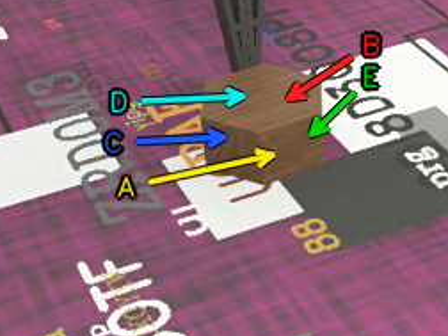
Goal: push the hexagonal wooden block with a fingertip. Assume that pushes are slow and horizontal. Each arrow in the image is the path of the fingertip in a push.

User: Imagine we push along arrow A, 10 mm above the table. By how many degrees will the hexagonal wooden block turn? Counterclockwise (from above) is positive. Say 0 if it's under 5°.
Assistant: 28
